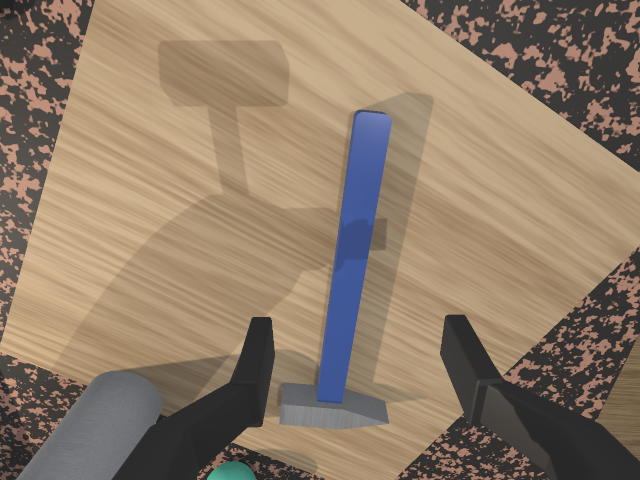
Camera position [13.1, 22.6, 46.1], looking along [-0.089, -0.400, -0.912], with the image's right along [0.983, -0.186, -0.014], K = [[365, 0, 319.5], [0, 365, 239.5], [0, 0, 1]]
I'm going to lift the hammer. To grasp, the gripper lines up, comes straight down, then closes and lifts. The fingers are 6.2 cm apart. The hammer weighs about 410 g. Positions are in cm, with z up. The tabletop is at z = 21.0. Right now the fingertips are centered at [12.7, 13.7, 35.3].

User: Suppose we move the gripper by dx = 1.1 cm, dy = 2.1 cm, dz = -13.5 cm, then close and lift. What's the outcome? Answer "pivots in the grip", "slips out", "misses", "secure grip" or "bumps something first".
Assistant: pivots in the grip
